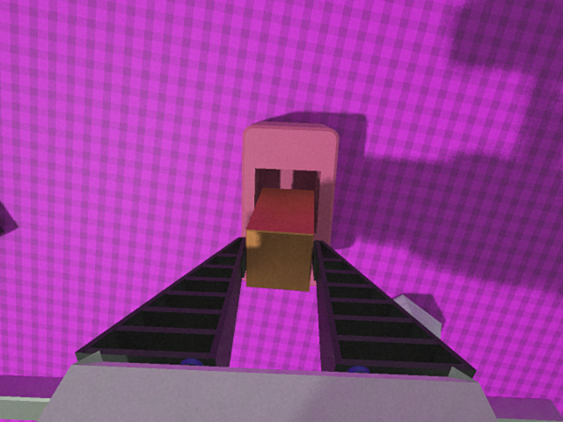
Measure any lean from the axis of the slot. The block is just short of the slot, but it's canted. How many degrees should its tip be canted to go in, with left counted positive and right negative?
+4°

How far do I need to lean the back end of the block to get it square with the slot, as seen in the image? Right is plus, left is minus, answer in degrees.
4°

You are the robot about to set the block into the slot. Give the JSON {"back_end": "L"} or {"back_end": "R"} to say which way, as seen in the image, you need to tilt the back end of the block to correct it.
{"back_end": "R"}

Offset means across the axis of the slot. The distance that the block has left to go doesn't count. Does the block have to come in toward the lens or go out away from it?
in

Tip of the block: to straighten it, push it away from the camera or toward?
Away

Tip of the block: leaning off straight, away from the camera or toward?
Toward
